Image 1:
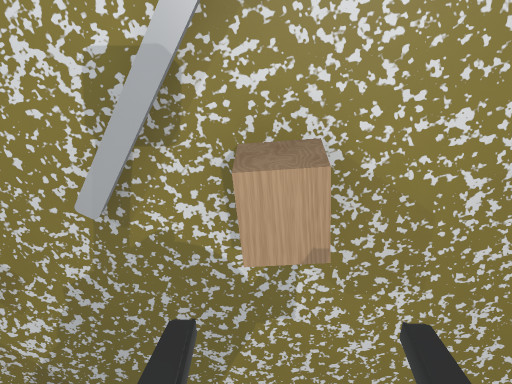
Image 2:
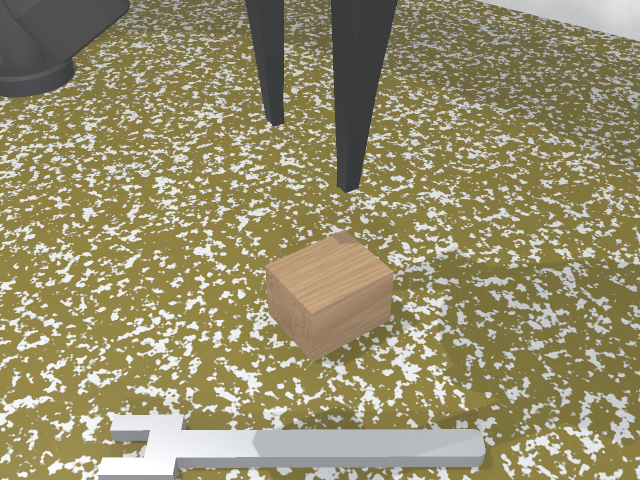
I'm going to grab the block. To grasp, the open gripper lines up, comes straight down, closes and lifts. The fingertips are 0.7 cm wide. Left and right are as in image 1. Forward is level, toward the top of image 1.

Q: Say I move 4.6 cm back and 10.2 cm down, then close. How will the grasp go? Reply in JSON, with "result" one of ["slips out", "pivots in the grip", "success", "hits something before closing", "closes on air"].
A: {"result": "slips out"}

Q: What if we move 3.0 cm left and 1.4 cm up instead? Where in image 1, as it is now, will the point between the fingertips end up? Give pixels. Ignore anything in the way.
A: [200, 361]

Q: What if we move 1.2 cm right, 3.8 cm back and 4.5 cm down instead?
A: [312, 311]

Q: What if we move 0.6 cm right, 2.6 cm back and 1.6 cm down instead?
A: [306, 343]

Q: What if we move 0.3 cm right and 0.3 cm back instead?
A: [305, 333]

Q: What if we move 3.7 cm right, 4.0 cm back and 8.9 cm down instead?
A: [348, 259]
